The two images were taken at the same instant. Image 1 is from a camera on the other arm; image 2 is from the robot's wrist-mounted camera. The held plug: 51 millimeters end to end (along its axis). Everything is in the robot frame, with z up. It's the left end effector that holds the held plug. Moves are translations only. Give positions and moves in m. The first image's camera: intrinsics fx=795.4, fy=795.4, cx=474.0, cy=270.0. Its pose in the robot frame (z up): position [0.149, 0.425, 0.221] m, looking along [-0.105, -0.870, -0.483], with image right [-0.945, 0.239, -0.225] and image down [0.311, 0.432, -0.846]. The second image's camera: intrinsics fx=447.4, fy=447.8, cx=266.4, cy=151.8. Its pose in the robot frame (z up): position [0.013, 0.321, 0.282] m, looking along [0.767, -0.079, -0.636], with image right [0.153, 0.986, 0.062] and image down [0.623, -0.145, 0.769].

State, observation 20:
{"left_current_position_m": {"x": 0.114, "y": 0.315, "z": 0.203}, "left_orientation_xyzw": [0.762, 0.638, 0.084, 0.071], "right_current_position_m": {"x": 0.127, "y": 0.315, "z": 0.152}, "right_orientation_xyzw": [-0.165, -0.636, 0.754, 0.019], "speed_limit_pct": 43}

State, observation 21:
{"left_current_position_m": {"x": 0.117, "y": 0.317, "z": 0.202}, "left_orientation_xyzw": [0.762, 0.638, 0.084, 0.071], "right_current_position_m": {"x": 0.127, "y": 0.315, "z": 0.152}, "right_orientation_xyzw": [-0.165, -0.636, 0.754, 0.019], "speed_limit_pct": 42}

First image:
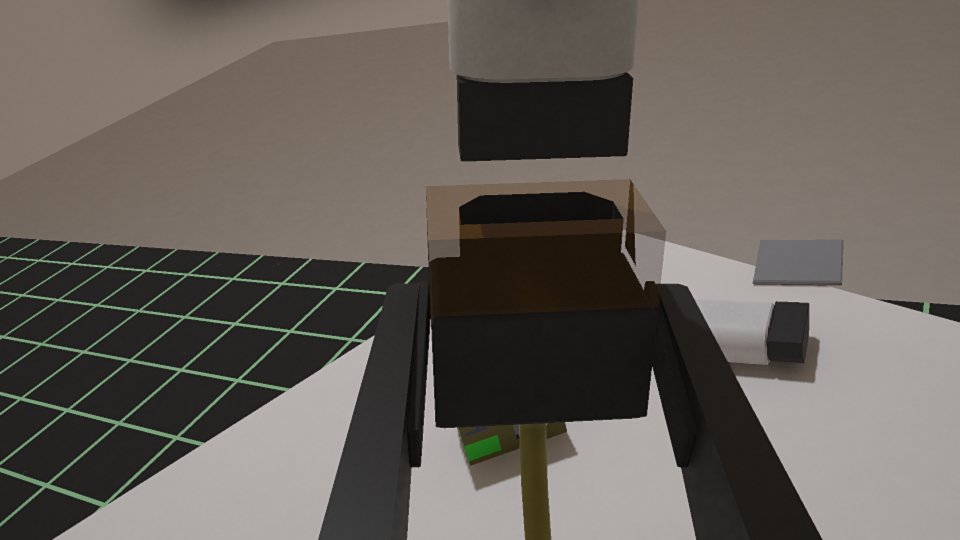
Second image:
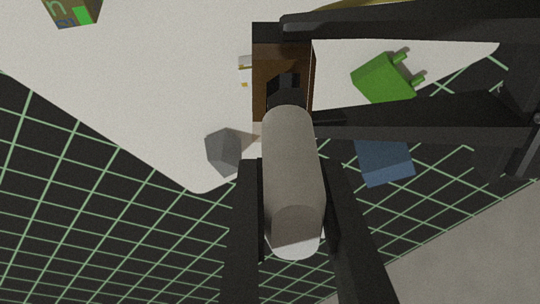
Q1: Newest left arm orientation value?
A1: [0.762, 0.638, 0.084, 0.071]
